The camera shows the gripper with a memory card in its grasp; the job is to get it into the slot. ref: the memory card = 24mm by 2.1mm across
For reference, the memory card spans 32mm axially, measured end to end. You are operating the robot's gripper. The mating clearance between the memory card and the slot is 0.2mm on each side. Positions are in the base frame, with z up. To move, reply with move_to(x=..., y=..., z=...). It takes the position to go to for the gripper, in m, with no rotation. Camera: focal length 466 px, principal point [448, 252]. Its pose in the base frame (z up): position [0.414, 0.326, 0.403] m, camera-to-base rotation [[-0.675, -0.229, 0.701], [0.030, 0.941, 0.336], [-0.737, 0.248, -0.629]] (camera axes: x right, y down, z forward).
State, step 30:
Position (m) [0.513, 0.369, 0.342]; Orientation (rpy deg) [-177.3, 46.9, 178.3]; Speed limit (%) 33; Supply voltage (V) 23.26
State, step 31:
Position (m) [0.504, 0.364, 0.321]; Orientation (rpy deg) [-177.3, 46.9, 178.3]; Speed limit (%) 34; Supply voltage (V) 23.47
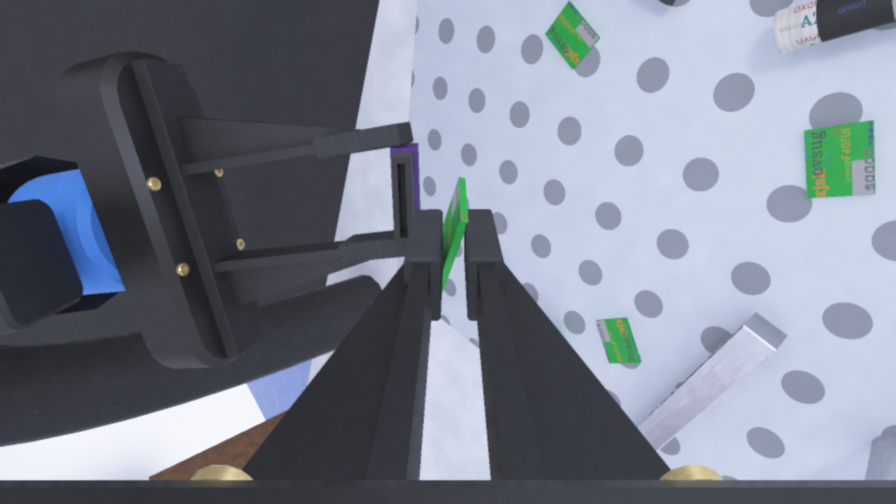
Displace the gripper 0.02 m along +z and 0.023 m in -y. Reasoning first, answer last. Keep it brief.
Now at [0.504, 0.364, 0.321]
Move by [0.000, -0.023, 0.020]
x: 0.504 + 0.000 = 0.504
y: 0.364 - 0.023 = 0.341
z: 0.321 + 0.020 = 0.341
=> move_to(x=0.504, y=0.341, z=0.341)
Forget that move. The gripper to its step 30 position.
move_to(x=0.513, y=0.369, z=0.342)
